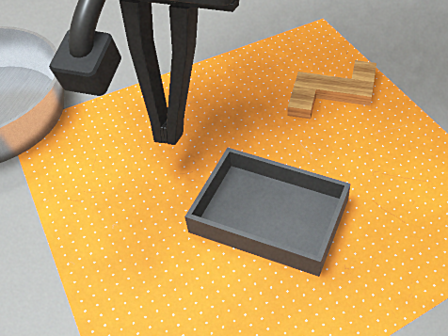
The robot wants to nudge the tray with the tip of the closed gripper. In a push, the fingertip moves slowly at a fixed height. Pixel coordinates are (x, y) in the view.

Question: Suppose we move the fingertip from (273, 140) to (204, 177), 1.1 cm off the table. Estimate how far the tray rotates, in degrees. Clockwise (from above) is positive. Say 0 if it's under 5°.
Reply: -28
